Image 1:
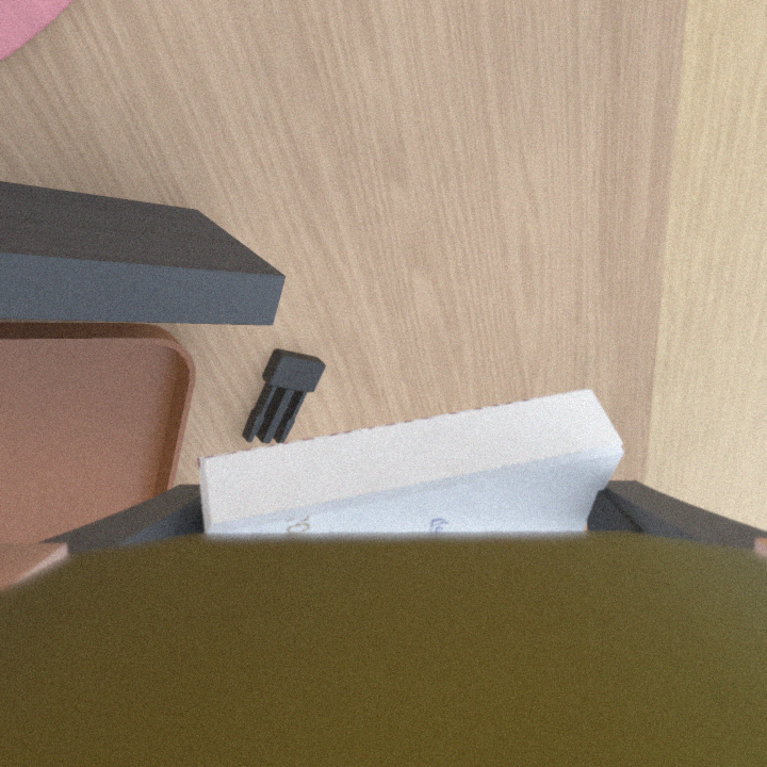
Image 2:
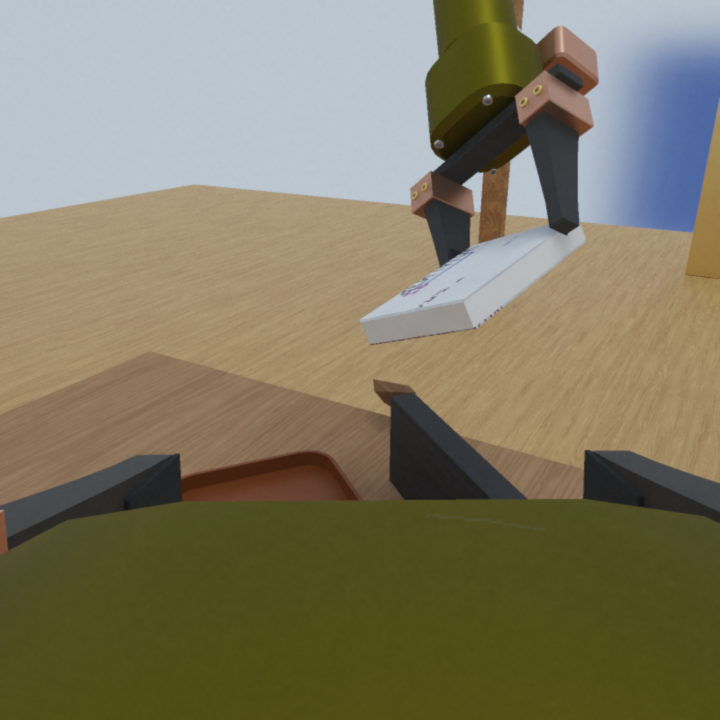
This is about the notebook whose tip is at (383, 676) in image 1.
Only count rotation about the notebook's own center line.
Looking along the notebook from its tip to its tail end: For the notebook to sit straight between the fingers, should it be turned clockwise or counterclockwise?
counterclockwise
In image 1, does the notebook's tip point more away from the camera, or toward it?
away
